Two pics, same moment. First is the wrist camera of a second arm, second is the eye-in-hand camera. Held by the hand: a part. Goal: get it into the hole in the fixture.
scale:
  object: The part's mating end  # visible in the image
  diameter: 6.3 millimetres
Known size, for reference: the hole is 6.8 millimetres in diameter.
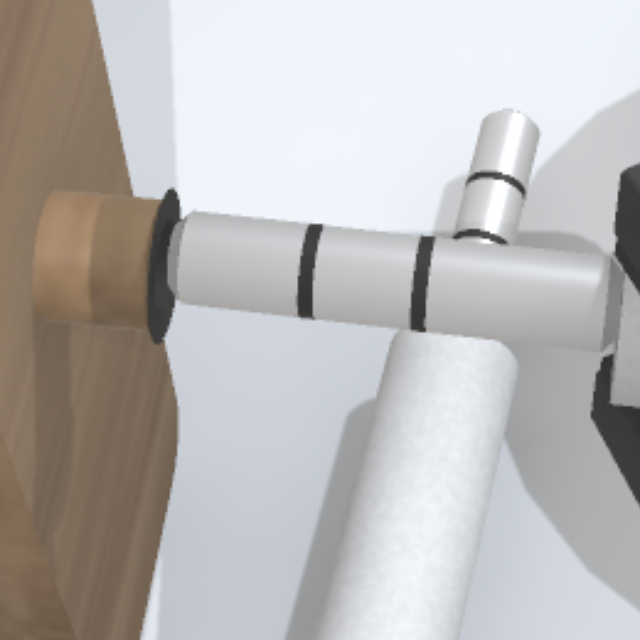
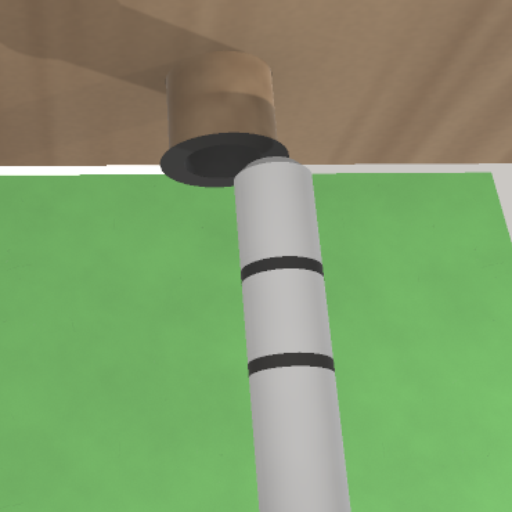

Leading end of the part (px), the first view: (174, 255)
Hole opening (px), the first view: (164, 266)
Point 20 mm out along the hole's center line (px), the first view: (451, 292)
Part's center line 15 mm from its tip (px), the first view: (394, 280)
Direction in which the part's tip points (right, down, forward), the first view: [-0.99, -0.10, 0.12]
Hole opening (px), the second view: (223, 161)
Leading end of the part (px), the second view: (271, 168)
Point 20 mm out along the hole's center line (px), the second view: (239, 395)
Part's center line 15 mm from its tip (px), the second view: (288, 343)
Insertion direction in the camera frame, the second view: [0.00, -0.92, 0.38]
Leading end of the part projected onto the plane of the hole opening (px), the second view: (270, 153)
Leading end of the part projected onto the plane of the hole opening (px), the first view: (154, 253)

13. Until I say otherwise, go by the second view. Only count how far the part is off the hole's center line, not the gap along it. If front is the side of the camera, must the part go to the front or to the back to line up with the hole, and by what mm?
To the back, 0.7 mm.

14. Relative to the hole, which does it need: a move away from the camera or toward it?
away

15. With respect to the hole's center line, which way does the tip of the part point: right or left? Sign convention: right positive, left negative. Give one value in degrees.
-0.3

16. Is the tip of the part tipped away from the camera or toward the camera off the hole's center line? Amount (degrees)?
Away, 1.4°

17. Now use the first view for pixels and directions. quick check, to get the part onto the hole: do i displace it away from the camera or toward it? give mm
away from the camera, 3.9 mm

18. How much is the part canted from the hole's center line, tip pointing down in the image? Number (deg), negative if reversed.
-1.2

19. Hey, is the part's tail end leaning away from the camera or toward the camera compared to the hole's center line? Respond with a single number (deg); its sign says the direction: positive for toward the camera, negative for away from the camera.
0.8

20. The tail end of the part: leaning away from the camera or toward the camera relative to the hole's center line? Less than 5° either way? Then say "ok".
ok
